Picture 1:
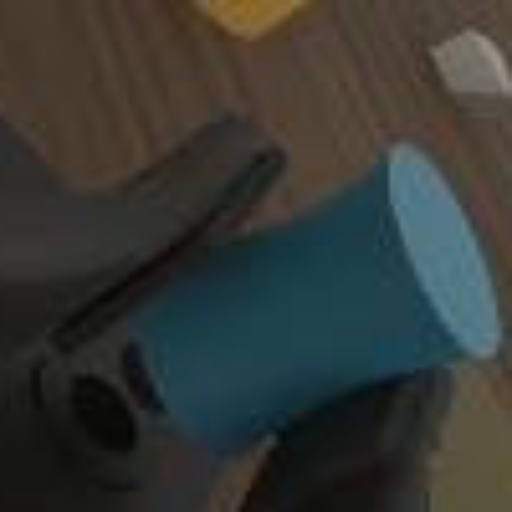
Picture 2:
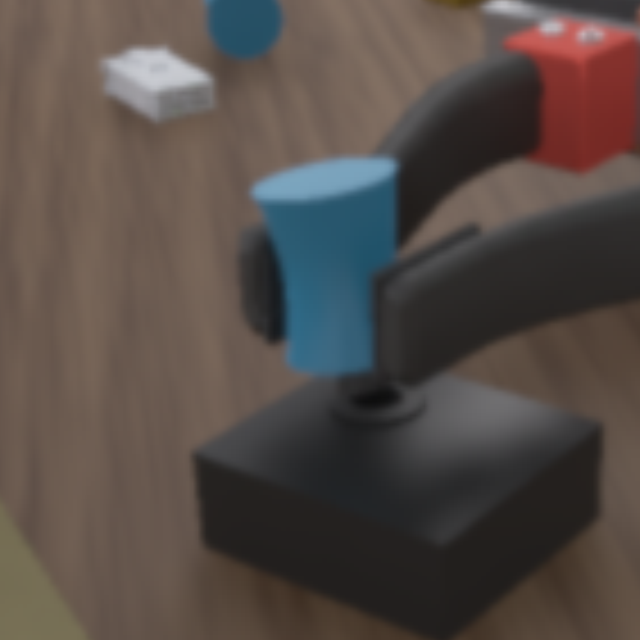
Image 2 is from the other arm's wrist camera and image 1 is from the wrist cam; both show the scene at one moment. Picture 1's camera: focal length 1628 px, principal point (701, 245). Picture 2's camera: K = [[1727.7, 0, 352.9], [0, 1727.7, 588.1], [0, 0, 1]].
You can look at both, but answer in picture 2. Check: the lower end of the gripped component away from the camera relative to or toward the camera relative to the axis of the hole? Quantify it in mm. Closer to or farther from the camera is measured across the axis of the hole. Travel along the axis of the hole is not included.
Toward, 2 mm
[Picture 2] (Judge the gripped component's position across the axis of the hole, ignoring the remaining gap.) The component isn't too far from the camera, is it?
No, it isn't.
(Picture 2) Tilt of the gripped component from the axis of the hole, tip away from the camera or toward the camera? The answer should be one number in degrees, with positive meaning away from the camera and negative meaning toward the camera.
-7
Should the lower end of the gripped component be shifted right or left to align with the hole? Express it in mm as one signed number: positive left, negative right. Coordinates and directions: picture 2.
-2
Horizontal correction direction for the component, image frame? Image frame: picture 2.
right
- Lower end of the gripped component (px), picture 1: (143, 378)
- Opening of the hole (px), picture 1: (104, 413)
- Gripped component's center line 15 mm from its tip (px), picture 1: (294, 314)
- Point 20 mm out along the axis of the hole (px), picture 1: (284, 292)
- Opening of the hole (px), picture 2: (376, 397)
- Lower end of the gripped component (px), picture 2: (362, 385)
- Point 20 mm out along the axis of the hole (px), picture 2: (371, 267)
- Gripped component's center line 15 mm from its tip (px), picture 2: (343, 283)
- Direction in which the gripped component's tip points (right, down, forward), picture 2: [0.17, 0.88, 0.44]
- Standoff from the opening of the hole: 3 mm
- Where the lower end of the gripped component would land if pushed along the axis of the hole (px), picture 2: (363, 405)
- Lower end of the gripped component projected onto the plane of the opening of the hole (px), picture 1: (115, 397)
